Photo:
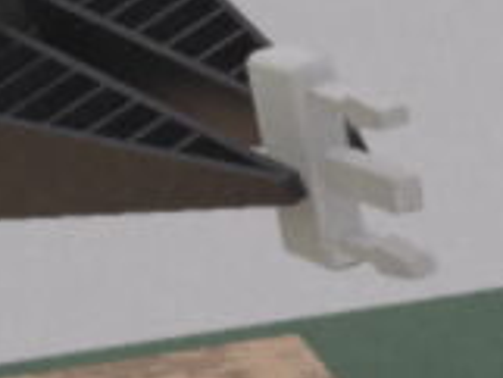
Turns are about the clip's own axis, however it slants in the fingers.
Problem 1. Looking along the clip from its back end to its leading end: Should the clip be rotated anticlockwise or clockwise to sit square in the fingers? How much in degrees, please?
Clockwise, 16°

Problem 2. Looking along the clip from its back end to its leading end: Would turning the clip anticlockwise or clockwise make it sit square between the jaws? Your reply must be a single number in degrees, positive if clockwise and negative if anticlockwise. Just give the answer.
+16

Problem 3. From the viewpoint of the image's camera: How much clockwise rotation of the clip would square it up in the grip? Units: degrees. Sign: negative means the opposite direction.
-16
